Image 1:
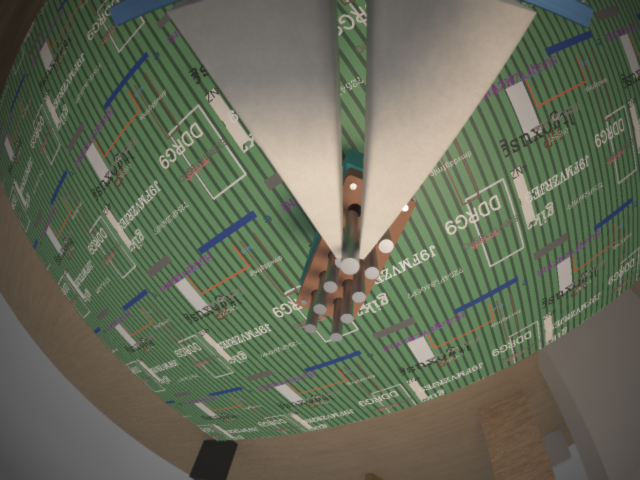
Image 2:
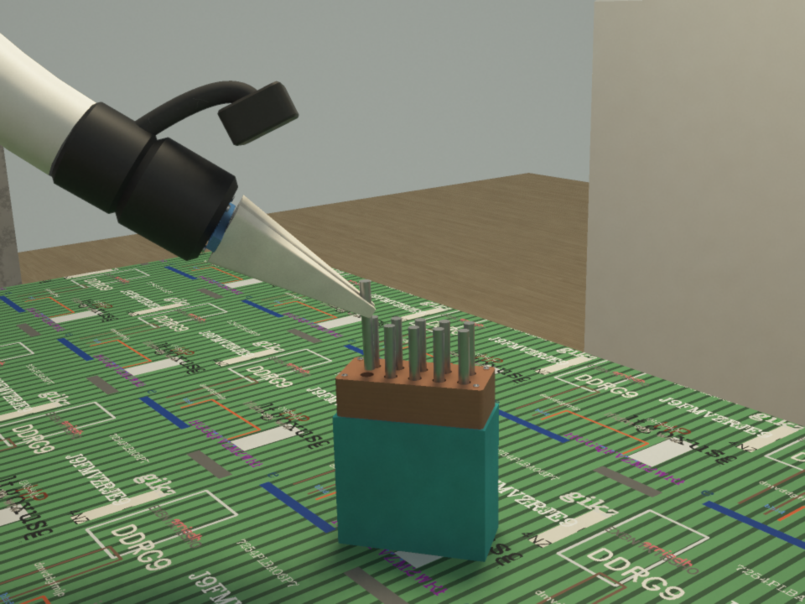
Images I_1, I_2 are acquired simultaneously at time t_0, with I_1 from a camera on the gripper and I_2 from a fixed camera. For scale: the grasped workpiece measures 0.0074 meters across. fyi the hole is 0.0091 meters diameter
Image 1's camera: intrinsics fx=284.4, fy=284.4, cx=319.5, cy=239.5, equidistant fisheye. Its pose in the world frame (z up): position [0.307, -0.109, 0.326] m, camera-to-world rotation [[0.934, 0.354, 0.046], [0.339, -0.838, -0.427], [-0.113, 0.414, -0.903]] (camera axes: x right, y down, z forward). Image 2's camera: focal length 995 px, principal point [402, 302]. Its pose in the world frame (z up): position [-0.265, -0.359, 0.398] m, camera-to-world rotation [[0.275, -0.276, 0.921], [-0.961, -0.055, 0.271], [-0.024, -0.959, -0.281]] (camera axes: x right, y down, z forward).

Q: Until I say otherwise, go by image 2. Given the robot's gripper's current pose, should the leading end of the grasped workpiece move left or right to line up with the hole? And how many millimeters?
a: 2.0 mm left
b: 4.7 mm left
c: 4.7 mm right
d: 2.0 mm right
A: a

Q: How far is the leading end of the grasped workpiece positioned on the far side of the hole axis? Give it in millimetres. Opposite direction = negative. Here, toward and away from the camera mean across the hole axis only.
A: -1.8
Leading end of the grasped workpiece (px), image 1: [351, 216]
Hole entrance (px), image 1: [354, 210]
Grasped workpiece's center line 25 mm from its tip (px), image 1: [351, 232]
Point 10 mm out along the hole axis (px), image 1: [355, 216]
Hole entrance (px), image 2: [367, 374]
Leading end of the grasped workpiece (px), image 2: [369, 368]
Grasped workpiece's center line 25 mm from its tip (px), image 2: [367, 332]
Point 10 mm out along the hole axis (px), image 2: [366, 360]
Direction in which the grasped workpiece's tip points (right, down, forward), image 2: [0.04, 0.96, 0.28]
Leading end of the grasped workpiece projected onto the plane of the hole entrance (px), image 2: [370, 375]
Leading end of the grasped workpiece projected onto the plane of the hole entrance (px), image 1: [351, 213]

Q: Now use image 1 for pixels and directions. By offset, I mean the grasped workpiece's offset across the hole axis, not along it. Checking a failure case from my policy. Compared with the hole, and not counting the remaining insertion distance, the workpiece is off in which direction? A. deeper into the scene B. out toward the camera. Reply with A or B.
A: A

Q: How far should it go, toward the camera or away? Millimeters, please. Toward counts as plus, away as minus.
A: +1.9 mm

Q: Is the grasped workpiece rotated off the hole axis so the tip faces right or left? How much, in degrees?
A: 0°
